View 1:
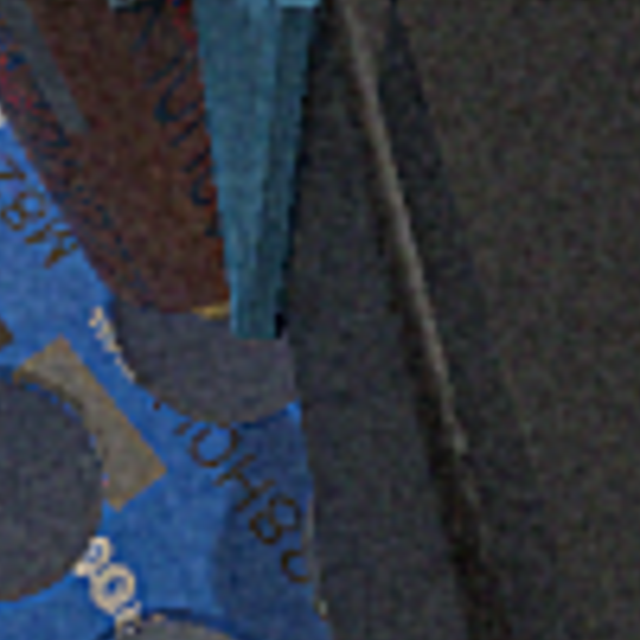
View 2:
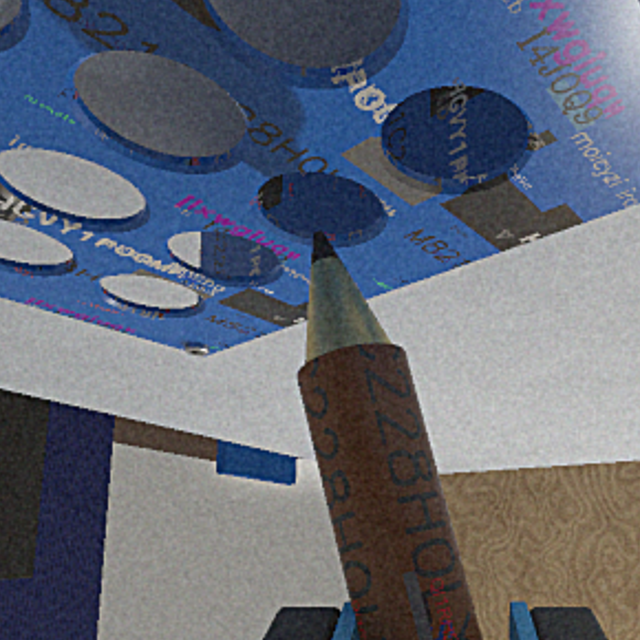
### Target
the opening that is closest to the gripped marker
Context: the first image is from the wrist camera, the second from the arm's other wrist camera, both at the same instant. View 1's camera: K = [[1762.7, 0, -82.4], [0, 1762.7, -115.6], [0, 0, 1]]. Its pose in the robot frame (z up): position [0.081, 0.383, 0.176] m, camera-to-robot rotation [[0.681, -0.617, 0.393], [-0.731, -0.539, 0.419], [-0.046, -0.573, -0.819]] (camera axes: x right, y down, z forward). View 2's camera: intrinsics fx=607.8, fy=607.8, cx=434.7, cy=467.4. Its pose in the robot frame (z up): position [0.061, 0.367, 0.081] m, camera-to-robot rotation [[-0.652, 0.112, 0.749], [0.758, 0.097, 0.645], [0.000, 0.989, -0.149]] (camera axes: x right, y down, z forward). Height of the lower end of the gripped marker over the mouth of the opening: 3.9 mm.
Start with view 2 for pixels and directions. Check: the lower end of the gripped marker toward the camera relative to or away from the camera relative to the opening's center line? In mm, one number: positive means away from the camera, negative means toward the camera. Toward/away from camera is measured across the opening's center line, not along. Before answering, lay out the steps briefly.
View 2: leading end at (318, 234), opening at (320, 214)
View 1: leading end at (224, 313), opening at (219, 315)
Let g be the gap along the axis, d the offset away from view 2's camera, and s the offset to the right in view 2
s ≈ -0.2 mm
In view 2 it looks 2.7 mm out along the axis: 0.86 g + 0.51 d = 2.7
In view 1 it looks 0.3 mm out along the axis: 0.38 g + 0.92 d - 0.08 s = 0.3
Solving: g = 3.9 mm, d = -1.3 mm
=> -1.3
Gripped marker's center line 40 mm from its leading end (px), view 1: (122, 87)
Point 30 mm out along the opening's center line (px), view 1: (259, 157)
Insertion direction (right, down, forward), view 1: [0.05, 0.57, 0.82]
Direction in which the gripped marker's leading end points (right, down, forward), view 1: [0.30, 0.56, 0.78]
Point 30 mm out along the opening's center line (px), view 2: (314, 416)
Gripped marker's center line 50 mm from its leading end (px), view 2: (406, 580)
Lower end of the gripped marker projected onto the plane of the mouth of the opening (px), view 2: (319, 208)
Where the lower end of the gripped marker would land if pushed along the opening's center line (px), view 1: (220, 330)
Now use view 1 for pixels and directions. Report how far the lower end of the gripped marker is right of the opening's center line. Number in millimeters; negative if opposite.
+0.4
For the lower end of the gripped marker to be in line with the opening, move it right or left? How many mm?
Left, 0.4 mm
